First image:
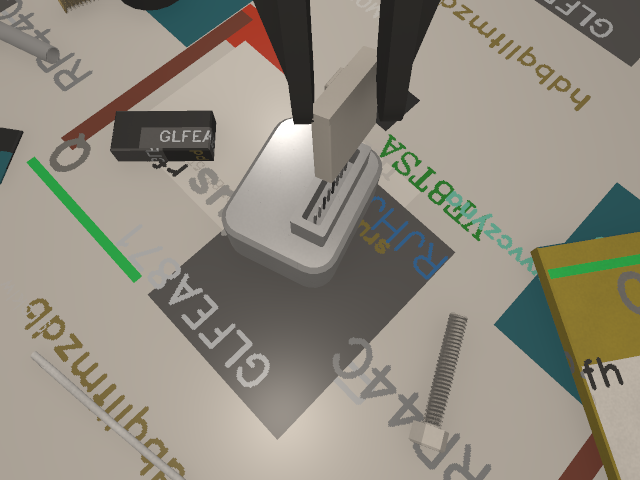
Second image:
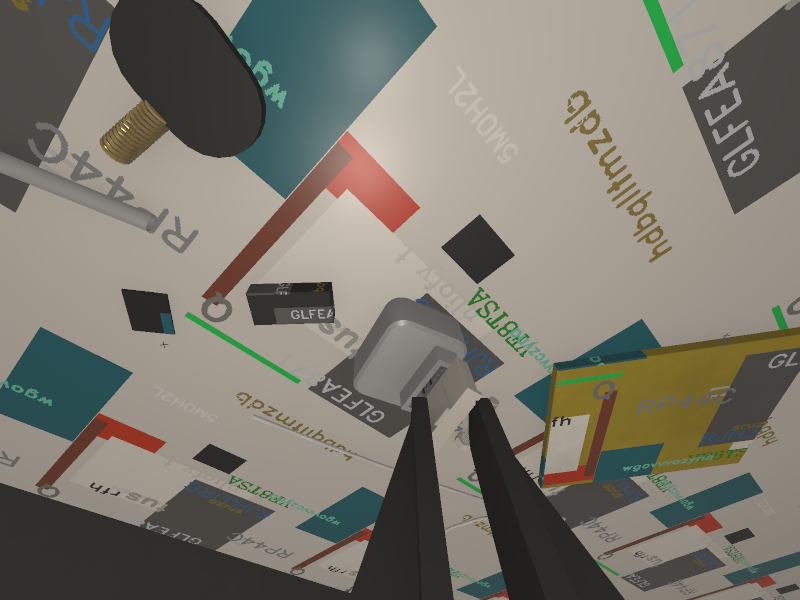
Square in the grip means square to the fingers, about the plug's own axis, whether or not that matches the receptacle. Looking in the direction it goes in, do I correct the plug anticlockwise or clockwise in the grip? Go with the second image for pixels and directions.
anticlockwise

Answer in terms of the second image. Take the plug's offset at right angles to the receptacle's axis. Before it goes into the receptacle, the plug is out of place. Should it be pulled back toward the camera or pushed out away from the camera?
Pushed out

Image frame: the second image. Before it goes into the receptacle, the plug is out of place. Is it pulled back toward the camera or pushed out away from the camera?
Pulled back

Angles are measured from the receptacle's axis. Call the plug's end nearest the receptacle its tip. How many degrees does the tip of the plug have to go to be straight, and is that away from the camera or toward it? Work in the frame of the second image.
15°, toward the camera

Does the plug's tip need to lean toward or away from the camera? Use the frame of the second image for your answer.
It needs to lean toward the camera.

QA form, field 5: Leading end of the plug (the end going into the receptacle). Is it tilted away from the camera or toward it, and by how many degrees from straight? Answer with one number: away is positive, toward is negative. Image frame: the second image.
15°

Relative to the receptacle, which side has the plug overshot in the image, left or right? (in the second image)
Right

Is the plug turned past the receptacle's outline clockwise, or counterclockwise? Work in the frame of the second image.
clockwise
